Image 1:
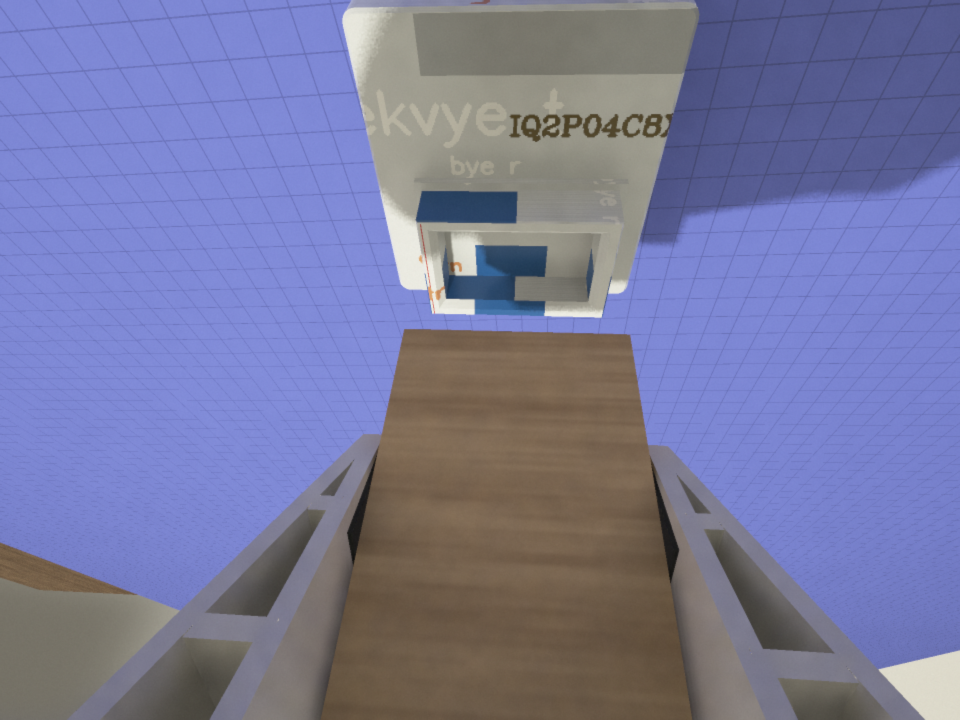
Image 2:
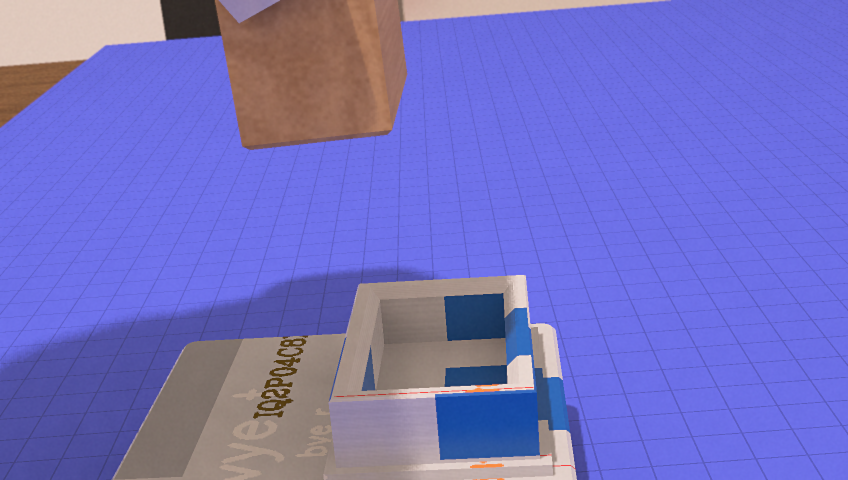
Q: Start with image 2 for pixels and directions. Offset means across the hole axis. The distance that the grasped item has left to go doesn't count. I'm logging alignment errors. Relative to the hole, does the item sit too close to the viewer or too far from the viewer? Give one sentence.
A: It sits too far from the viewer.
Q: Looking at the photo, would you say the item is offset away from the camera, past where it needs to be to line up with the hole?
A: Yes
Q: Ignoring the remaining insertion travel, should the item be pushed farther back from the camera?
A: No.
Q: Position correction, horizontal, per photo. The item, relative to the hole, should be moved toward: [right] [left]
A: Right
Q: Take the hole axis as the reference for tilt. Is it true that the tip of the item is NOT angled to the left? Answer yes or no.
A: yes
